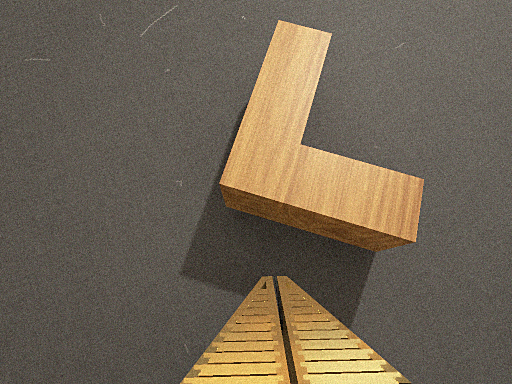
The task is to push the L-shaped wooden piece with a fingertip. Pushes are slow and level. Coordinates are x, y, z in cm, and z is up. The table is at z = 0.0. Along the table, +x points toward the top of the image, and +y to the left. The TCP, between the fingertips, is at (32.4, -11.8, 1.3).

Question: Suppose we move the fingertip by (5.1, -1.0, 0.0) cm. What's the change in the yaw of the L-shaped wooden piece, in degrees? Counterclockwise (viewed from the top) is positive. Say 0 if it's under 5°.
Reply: 0

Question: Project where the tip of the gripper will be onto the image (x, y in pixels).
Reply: (294, 165)

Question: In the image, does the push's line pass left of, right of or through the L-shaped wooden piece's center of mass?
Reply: Through it
